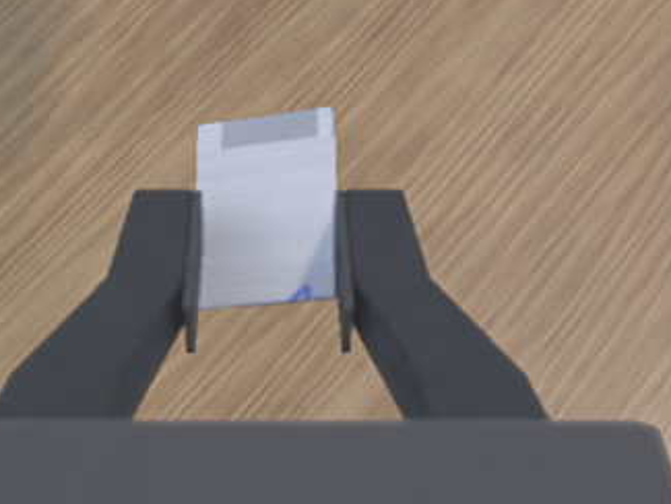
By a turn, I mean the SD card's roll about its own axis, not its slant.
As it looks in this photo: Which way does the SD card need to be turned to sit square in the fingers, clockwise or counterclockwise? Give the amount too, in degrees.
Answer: 21° clockwise
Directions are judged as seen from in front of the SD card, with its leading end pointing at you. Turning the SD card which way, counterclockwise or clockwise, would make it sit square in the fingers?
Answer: Counterclockwise
